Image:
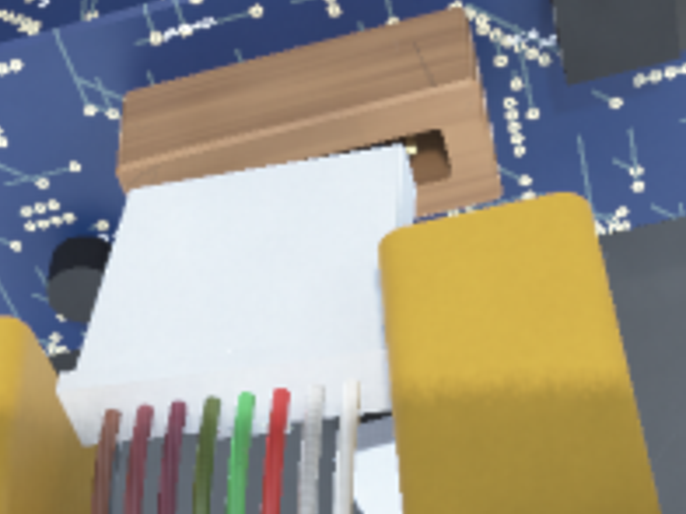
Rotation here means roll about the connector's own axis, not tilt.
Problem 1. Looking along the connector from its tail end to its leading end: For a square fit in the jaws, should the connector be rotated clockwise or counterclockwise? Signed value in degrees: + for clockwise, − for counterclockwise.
-0.2
